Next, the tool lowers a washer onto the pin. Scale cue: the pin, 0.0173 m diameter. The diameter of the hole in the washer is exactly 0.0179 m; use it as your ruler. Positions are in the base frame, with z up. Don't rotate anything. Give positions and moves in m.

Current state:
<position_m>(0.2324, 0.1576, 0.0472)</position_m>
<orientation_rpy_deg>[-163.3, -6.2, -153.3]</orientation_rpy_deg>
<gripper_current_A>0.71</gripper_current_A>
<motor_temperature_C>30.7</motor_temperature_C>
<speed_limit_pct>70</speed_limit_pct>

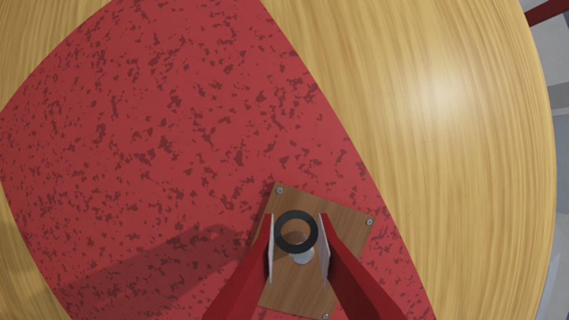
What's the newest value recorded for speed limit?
70%
